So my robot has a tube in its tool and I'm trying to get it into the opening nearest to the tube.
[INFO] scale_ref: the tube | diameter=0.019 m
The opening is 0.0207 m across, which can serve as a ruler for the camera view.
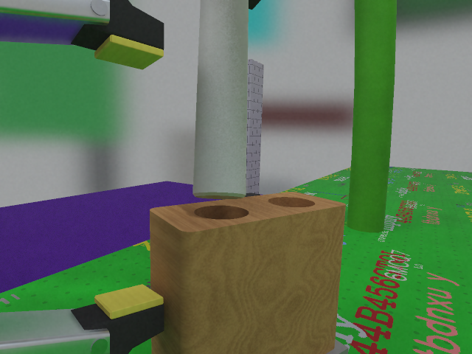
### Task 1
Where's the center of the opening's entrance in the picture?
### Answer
(221, 211)
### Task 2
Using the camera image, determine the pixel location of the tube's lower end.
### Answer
(219, 197)
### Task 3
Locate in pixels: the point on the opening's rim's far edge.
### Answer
(221, 205)
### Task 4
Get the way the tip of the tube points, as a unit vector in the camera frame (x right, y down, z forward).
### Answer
[-0.02, 0.99, -0.14]
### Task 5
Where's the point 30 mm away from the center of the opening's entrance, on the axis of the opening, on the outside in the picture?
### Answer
(223, 131)
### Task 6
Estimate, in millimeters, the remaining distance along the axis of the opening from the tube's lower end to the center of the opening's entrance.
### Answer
6.4 mm
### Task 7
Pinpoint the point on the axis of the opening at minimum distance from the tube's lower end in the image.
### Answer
(221, 195)
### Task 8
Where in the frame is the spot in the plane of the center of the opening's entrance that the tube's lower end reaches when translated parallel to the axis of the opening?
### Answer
(218, 214)
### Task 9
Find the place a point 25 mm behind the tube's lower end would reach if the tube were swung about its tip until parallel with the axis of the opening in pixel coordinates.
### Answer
(220, 127)
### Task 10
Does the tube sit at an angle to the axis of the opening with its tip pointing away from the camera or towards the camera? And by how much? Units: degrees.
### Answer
16 deg towards
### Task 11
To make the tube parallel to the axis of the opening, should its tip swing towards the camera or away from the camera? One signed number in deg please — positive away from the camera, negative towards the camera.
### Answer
16
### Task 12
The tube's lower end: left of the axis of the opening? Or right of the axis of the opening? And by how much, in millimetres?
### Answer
0.9 mm left
